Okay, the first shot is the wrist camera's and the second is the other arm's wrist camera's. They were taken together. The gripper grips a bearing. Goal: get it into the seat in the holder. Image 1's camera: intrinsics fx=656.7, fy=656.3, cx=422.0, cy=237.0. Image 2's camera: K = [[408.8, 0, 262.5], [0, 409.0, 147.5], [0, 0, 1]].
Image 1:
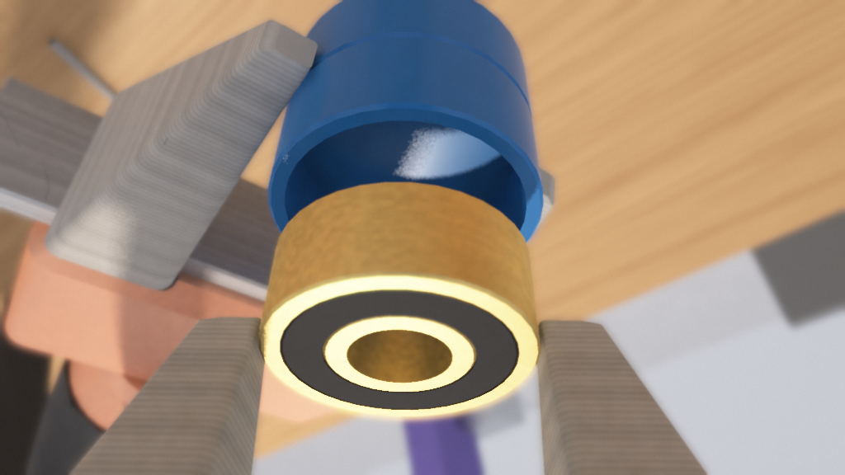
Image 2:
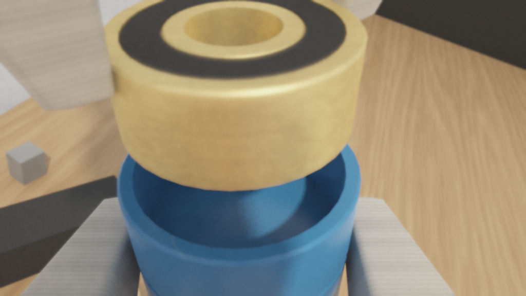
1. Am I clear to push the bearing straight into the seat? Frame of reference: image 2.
Yes. It's lined up and straight, so push it straight in.
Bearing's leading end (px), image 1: [403, 271]
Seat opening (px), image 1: [405, 213]
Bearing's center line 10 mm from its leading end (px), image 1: [399, 352]
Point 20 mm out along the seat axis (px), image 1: [399, 367]
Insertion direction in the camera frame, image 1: [0.01, -0.77, 0.64]
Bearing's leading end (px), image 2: [237, 110]
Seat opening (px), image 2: [240, 163]
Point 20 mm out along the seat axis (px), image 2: [233, 14]
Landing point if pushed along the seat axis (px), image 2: [240, 163]
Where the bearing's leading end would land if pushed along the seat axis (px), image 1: [405, 213]

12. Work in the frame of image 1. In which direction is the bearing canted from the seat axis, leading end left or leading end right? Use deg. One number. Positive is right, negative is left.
0
